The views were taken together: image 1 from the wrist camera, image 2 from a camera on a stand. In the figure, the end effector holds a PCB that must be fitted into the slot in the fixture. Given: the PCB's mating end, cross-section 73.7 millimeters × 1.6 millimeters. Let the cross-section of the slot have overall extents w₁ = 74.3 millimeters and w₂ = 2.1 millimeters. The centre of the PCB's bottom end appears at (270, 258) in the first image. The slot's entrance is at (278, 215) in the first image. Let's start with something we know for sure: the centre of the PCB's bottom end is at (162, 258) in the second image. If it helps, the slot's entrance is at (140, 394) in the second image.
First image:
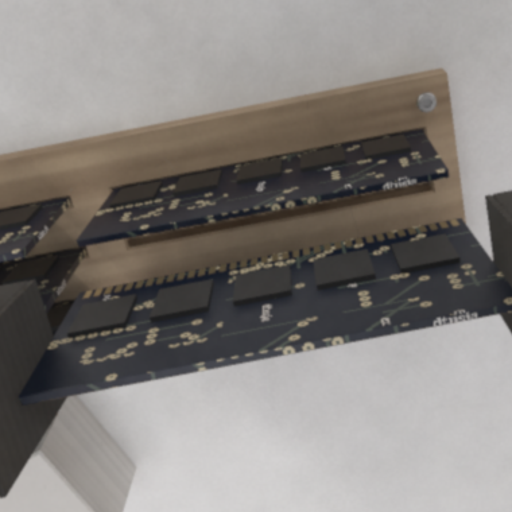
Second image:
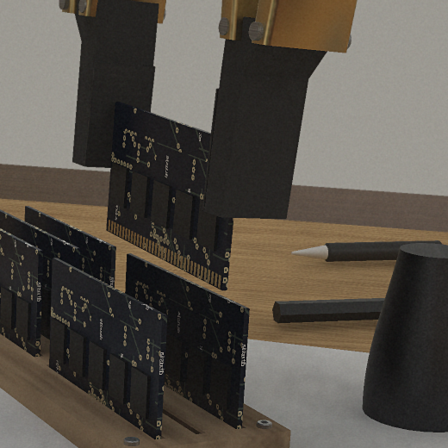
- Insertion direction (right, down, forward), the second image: [-0.05, 0.97, 0.24]

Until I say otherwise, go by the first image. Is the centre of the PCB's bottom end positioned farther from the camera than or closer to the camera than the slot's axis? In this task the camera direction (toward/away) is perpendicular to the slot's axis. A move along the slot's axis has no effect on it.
Closer
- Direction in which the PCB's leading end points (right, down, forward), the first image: [-0.04, -0.36, 0.93]
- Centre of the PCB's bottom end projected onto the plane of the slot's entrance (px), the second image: (155, 393)
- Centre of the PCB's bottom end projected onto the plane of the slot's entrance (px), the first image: (275, 195)
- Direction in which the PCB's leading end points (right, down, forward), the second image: [-0.08, 0.96, 0.26]
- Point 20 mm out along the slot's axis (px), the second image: (143, 330)

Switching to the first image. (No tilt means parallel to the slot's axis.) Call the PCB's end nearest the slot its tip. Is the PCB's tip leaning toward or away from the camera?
It's leaning away from the camera.
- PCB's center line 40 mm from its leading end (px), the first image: (268, 351)
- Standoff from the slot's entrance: 41.5 mm
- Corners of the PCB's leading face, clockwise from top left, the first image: (88, 290), (453, 219), (454, 227), (90, 298)

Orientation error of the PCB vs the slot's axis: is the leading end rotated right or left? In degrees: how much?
Left, 1.3°

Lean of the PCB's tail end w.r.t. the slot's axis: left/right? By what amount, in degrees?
Right, 1.3°
